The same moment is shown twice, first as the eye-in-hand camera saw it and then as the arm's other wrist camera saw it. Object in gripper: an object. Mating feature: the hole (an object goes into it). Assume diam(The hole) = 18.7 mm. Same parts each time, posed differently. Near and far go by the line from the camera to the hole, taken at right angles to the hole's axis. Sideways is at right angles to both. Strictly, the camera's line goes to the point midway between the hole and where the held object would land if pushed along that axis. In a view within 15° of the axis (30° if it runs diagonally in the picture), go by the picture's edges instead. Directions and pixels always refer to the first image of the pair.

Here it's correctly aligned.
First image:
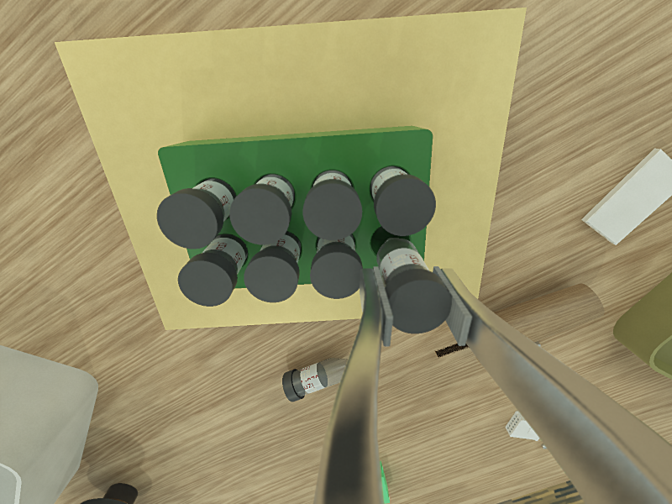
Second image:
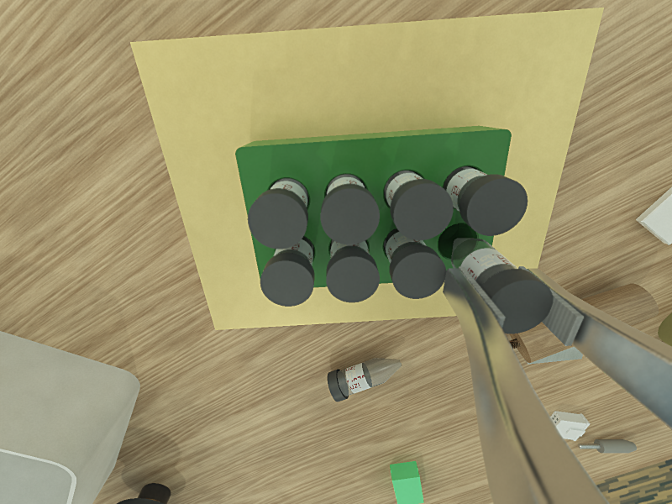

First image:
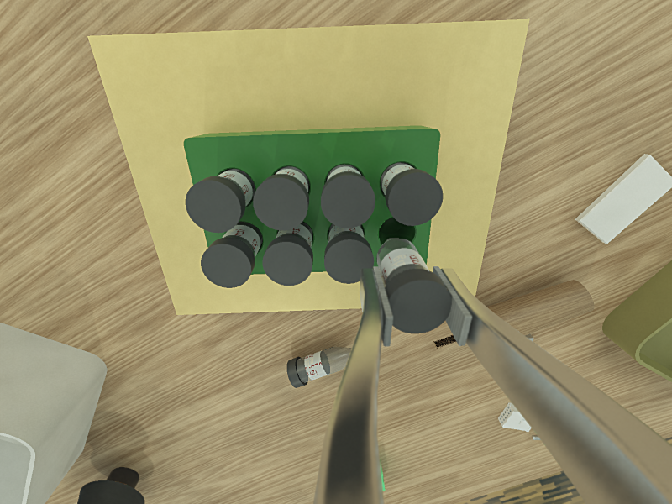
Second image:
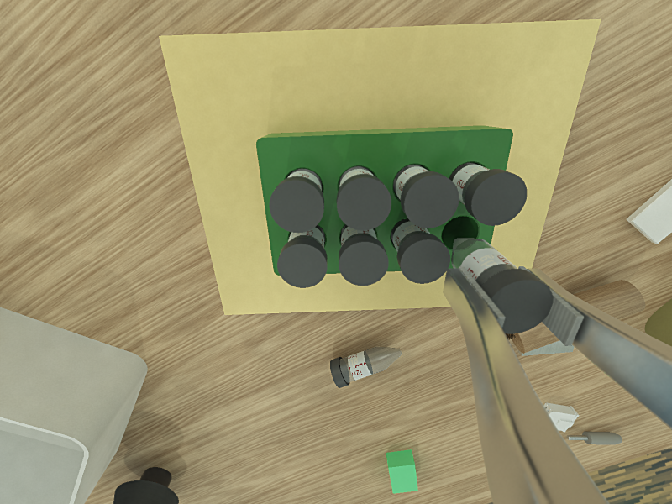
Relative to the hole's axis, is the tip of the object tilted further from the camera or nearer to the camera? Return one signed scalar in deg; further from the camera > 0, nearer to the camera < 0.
0

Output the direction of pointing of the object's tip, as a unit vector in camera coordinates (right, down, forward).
[-0.01, -0.43, 0.90]

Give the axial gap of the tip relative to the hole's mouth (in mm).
10.8 mm
